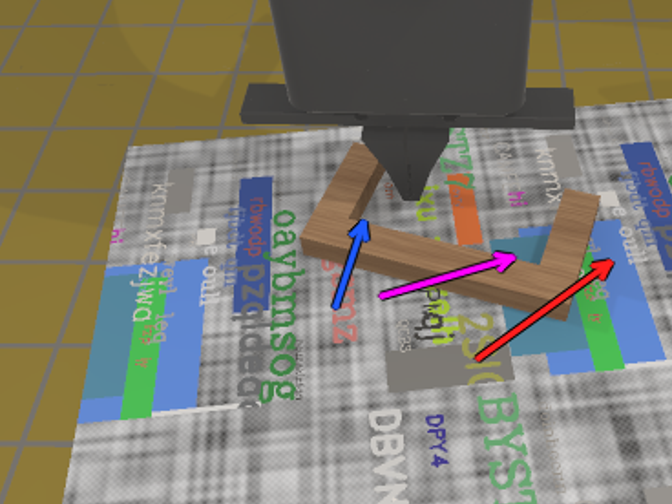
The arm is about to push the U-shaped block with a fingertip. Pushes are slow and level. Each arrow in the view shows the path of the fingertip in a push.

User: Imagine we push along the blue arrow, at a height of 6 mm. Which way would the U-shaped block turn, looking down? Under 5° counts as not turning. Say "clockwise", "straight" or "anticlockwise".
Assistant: clockwise
